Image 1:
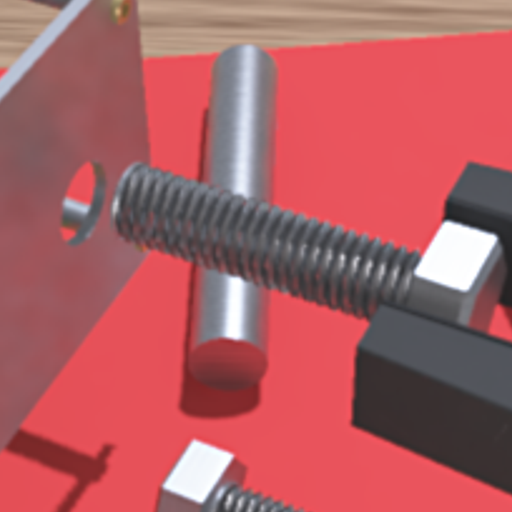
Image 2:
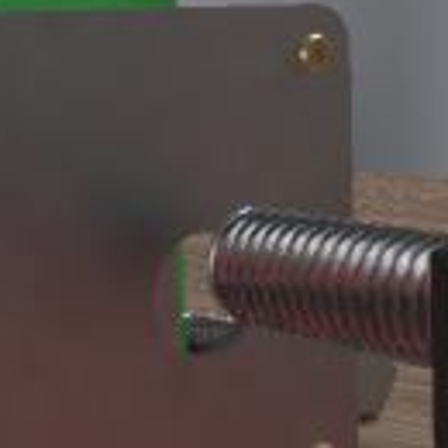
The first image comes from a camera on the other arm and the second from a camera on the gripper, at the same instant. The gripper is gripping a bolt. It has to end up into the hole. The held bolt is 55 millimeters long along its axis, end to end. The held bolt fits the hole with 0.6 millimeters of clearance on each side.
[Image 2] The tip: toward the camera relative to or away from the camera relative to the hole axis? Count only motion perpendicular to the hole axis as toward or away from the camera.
Toward
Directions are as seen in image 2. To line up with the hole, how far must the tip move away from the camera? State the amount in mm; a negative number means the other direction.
2
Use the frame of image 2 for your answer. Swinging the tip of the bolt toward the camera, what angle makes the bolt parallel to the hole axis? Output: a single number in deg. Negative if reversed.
0
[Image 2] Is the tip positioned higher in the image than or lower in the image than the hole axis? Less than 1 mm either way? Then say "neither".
Higher
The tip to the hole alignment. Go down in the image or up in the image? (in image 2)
Down
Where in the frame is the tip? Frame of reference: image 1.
(128, 200)
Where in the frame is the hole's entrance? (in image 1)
(84, 204)
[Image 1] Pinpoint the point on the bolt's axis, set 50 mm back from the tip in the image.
(447, 304)
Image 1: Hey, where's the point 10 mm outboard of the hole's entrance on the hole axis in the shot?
(142, 223)
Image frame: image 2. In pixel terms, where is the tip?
(251, 264)
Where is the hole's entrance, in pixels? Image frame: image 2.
(205, 295)
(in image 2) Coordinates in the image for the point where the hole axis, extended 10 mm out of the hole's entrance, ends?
(267, 309)
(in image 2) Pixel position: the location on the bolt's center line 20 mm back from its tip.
(394, 292)
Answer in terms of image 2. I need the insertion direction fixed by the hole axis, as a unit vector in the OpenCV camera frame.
[-0.42, 0.00, 0.91]
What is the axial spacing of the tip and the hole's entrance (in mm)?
8 mm
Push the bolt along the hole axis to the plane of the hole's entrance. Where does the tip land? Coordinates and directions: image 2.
(200, 254)
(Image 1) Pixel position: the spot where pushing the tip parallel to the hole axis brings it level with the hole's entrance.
(79, 184)
